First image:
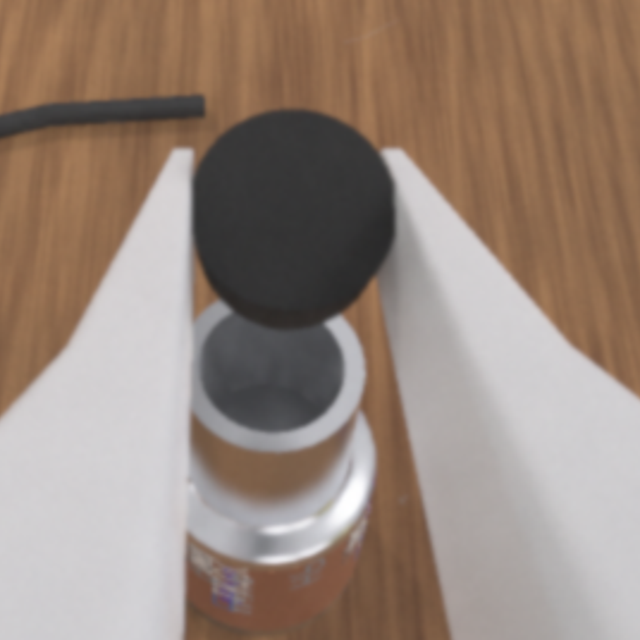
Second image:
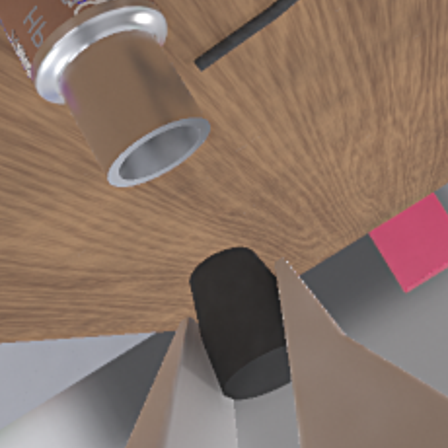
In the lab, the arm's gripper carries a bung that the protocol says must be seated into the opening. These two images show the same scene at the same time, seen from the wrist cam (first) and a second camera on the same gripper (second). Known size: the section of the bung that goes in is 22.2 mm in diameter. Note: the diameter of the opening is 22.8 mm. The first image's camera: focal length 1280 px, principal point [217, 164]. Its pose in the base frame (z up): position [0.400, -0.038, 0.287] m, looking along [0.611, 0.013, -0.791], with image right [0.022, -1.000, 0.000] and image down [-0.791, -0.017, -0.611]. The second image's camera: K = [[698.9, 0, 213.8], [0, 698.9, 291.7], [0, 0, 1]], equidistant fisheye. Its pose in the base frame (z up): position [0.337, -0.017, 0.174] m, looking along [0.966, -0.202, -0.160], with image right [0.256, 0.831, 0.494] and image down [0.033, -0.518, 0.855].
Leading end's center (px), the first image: [283, 267]
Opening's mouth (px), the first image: [271, 365]
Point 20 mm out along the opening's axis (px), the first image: [276, 297]
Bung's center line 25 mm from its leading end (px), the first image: [292, 213]
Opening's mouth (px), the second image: [159, 153]
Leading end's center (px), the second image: [222, 270]
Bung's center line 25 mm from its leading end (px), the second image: [268, 361]
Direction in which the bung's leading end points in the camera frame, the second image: [-0.38, -0.80, 0.46]
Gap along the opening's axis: 34 mm
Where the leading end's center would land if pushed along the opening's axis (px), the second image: [152, 150]
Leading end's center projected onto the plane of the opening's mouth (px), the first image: [274, 390]

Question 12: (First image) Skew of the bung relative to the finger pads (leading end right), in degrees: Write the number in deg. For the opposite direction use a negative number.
0

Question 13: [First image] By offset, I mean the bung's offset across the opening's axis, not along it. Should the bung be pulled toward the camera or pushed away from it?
pushed

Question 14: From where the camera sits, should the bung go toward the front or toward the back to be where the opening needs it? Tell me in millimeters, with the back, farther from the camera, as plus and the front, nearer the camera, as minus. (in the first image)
+4 mm

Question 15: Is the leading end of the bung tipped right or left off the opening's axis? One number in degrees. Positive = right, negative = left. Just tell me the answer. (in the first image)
-1

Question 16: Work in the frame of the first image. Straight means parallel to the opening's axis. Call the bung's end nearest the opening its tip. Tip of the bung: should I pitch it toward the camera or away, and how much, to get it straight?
Toward, 19°

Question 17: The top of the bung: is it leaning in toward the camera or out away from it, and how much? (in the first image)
In toward the camera, 19 degrees

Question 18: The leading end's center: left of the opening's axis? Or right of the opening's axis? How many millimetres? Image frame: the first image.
Right, 1 mm

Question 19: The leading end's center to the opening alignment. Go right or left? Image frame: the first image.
Left
